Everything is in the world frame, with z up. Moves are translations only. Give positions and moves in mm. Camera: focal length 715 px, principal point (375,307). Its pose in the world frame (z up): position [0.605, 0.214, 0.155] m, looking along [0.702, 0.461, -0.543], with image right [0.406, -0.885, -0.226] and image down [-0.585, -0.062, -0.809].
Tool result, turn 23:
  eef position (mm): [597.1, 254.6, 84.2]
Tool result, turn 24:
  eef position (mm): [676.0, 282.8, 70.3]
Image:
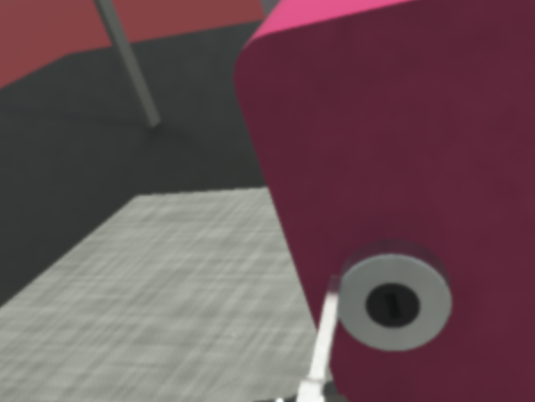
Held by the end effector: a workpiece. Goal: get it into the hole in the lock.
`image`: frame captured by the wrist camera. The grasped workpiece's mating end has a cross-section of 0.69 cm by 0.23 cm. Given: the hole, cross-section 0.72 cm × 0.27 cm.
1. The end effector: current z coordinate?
70.3
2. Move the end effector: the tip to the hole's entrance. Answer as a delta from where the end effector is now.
[9.6, -6.1, -13.3]
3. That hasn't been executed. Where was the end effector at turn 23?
[597.1, 254.6, 84.2]
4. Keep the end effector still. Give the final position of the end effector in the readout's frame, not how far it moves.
[676.0, 282.8, 70.3]
